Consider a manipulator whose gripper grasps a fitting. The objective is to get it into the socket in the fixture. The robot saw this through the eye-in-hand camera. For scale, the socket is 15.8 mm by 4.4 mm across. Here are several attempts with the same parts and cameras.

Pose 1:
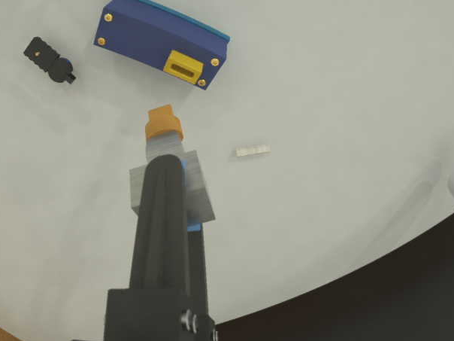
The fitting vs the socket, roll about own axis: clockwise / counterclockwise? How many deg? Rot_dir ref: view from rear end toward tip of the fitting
39.4° counterclockwise
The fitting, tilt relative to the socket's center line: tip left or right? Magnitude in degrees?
15.7° left
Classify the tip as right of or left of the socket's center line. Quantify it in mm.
6.1 mm left
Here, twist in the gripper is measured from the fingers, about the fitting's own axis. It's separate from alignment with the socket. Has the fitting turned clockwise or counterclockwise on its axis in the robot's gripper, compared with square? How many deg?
0.0°
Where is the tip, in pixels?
[159, 109]
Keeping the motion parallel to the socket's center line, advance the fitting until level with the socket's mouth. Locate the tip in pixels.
[167, 86]

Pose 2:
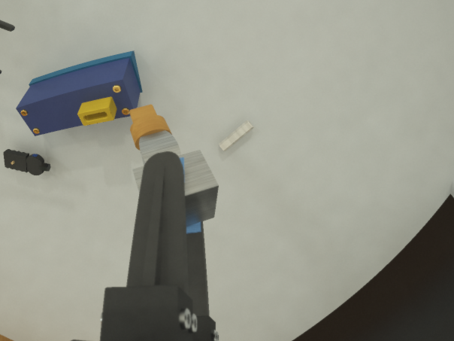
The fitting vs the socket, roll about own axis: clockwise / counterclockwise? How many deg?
7.0° clockwise
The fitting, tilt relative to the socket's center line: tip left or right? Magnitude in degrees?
18.3° left
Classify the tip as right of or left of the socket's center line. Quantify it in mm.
26.5 mm right
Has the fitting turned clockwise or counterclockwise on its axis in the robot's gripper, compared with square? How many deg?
11.9° clockwise
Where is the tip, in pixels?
[140, 108]
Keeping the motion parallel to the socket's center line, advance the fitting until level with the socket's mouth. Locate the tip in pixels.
[141, 103]

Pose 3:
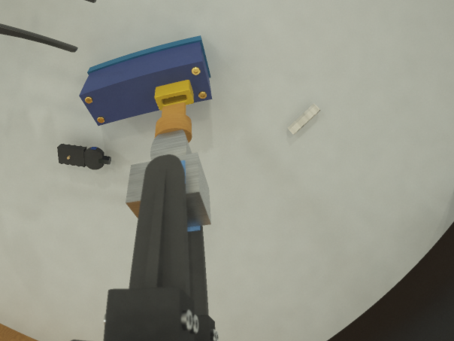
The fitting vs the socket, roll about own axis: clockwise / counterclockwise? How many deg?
0.0°
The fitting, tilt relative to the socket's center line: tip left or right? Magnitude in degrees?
0.0°
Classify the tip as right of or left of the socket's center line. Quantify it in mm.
0.0 mm
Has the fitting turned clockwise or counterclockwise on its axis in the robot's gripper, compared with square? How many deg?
0.0°
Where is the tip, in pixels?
[174, 106]
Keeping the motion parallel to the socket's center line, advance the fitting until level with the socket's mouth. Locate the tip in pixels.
[174, 100]

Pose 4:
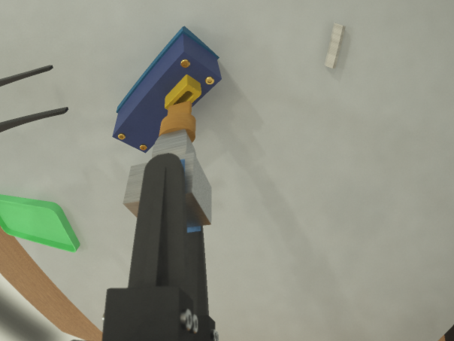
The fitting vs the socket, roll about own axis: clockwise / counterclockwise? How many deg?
30.3° clockwise
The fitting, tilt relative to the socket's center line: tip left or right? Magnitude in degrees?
3.9° right
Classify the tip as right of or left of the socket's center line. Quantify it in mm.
1.5 mm left
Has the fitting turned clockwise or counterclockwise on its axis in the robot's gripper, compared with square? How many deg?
6.1° counterclockwise
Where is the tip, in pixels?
[180, 105]
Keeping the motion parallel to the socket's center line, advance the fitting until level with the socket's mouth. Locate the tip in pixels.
[180, 103]

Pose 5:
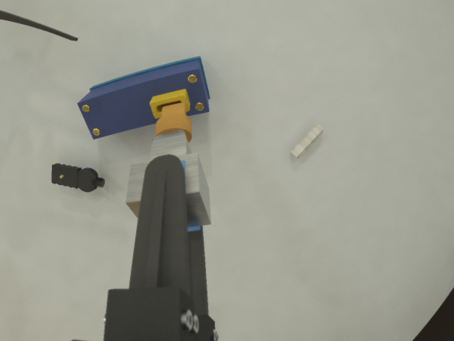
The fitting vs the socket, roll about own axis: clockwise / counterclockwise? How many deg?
0.0°
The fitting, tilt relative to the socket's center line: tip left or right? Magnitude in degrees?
7.0° left
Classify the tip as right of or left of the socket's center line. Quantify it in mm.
2.6 mm right
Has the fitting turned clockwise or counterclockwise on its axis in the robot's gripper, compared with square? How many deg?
0.0°
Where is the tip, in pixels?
[174, 106]
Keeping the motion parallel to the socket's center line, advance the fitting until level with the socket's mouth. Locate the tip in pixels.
[174, 105]

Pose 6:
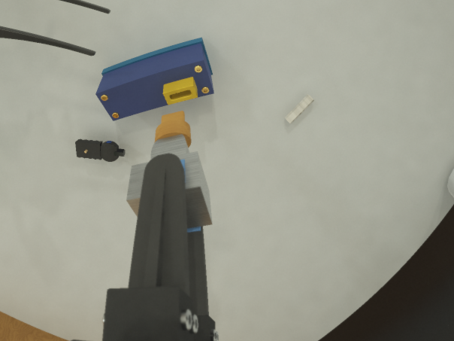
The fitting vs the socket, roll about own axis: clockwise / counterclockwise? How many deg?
2.8° clockwise
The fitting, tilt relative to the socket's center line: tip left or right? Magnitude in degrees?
0.7° left
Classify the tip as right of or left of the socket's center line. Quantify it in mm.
4.6 mm left
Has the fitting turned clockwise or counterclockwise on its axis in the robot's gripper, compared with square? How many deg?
0.1° clockwise
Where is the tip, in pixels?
[173, 114]
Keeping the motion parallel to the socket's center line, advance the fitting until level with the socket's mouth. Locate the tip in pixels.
[173, 89]

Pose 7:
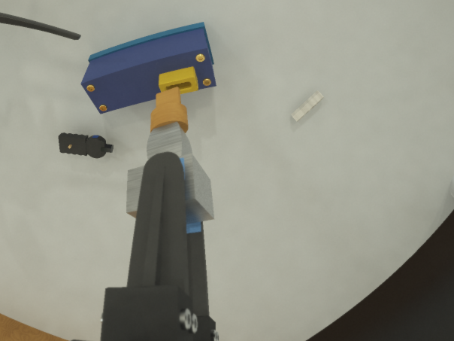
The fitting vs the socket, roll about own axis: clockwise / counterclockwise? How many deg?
7.5° counterclockwise
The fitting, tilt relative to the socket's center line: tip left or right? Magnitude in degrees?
2.3° left
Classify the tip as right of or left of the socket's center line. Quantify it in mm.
6.4 mm left
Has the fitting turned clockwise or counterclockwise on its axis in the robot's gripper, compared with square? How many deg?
7.5° counterclockwise
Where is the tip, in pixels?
[167, 91]
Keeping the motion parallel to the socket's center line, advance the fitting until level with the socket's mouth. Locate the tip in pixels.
[168, 82]

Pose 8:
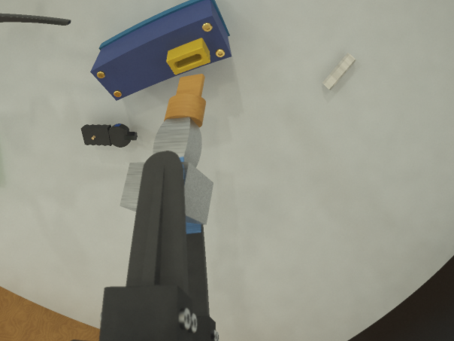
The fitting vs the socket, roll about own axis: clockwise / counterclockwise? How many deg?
0.2° clockwise
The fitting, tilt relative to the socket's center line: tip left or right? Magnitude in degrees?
8.1° right
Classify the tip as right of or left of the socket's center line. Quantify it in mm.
2.5 mm right
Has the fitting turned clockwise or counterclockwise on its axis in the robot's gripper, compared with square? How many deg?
8.3° counterclockwise
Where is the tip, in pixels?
[192, 77]
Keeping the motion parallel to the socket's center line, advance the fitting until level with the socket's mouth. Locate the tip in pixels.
[192, 64]
